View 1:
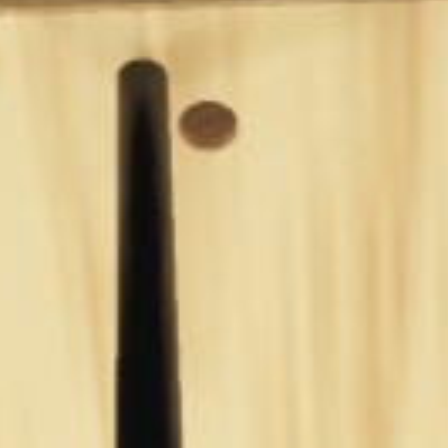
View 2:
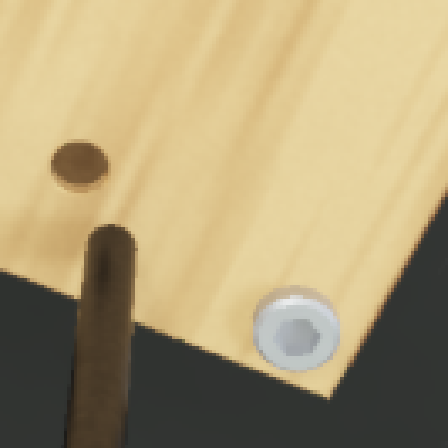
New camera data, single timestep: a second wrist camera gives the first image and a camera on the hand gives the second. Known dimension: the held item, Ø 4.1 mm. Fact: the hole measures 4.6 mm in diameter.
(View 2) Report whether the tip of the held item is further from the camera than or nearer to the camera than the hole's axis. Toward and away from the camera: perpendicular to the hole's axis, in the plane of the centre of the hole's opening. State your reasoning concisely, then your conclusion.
View 2: tip at (111, 244), hole at (79, 168)
View 1: tip at (142, 76), hole at (208, 126)
Let g be the gap along the axis, d the offset away from view 2's camera, and s the offset to the right in view 2
s ≈ 2.8 mm
In view 2 it looks 5.6 mm out along the axis: 0.48 g + 0.88 d - 0.02 s = 5.6
In view 1 it looks -3.8 mm out along the axis: 0.58 g - 0.76 d + 0.31 s = -3.8
Solving: g = 0.2 mm, d = 6.3 mm
So: further

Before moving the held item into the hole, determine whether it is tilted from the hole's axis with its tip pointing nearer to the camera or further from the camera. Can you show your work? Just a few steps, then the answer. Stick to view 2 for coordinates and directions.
Tip at (111, 244)
20 mm back along its center line: (99, 385)
If it were straight, that would be at (106, 394)
The difference has a component of 8.1 px nearer to the camera
At about 12.28 px/mm, that's 8.1 / 12.28 = 0.7 mm
Its rear end leans asin(0.7 / 20) = 2° that way, so its tip points further from the camera
So: further

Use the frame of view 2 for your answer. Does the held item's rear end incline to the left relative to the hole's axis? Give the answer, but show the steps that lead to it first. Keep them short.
Tip at (111, 244)
20 mm back along its center line: (99, 385)
If it were straight, that would be at (106, 394)
The difference has a component of 7.7 px to the left
At about 14.55 px/mm, that's 7.7 / 14.55 = 0.5 mm
Its rear end leans asin(0.5 / 20) = 1° that way, so its tip points to the right
So: yes

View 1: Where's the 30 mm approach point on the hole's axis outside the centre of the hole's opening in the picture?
(210, 398)

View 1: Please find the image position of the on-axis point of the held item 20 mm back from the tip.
(145, 245)

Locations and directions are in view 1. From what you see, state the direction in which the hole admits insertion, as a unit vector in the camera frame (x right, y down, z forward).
[0.10, -0.46, 0.88]

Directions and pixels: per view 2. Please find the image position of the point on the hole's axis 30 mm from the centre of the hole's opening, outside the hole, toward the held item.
(63, 397)

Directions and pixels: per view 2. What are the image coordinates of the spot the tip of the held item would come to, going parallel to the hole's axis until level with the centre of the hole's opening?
(111, 242)

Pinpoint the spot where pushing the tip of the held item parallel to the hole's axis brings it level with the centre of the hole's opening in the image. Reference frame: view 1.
(142, 74)
